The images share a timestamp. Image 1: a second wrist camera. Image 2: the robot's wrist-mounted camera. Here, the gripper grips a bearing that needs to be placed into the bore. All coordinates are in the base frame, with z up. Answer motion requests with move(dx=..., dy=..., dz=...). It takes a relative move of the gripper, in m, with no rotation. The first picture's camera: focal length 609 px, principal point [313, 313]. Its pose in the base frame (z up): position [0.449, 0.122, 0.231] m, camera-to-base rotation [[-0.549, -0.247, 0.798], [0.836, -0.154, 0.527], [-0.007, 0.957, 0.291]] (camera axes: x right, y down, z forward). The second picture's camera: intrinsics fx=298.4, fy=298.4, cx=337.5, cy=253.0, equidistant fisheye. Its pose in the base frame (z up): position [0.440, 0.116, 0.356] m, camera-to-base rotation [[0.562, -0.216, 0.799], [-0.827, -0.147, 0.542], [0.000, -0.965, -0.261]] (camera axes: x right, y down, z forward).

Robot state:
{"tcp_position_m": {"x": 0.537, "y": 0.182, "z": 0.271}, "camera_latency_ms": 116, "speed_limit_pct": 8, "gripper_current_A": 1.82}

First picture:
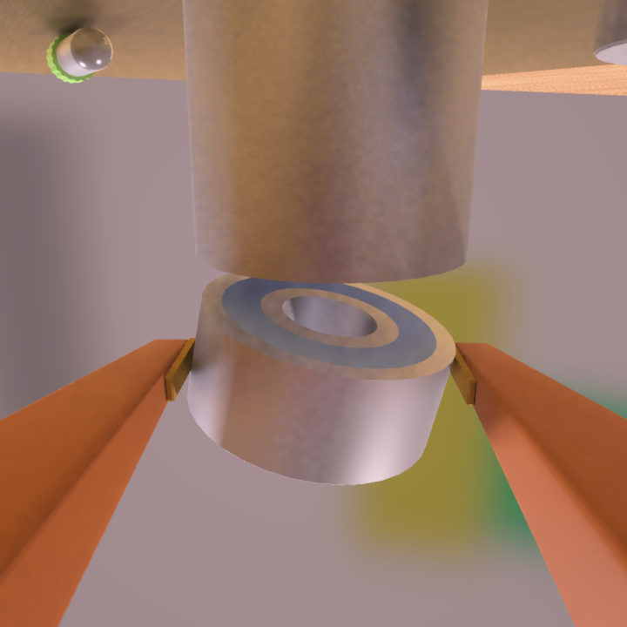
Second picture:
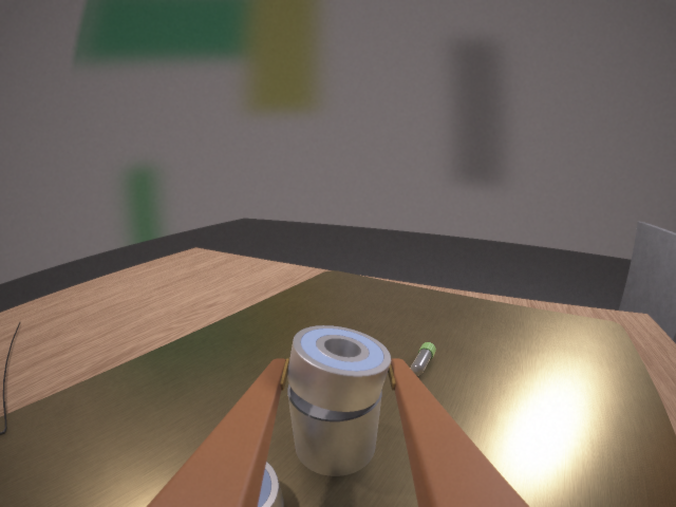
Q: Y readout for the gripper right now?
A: 0.182

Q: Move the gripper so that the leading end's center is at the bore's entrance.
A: move(dx=0.005, dy=0.004, dz=-0.010)

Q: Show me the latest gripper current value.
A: 1.82 A
